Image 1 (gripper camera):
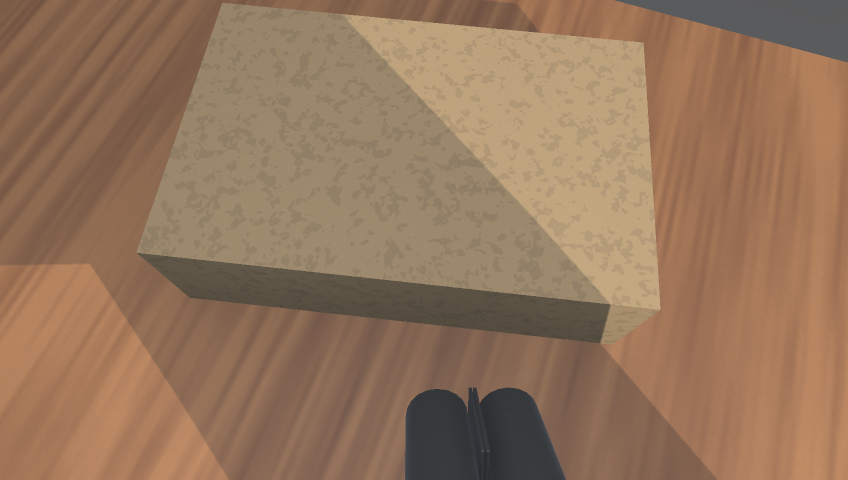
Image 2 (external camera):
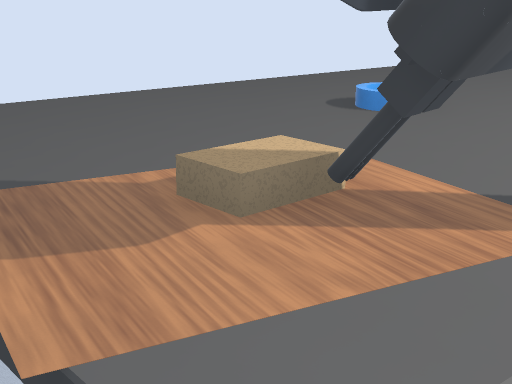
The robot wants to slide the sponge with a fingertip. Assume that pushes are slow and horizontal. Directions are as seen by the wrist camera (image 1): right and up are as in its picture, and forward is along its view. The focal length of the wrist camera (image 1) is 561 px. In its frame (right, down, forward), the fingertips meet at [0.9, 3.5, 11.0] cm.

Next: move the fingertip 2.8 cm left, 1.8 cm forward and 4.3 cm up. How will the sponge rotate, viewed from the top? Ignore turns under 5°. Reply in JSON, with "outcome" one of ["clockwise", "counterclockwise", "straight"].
{"outcome": "clockwise"}

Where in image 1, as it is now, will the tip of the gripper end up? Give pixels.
[342, 205]

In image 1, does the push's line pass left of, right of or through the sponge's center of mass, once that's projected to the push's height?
Left of it

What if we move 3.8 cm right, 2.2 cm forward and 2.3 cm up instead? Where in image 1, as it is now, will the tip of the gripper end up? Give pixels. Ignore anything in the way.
[624, 290]

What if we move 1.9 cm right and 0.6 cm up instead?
[566, 388]

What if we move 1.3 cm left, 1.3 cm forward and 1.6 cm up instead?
[408, 328]

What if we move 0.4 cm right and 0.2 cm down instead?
[493, 427]

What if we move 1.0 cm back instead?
[476, 435]
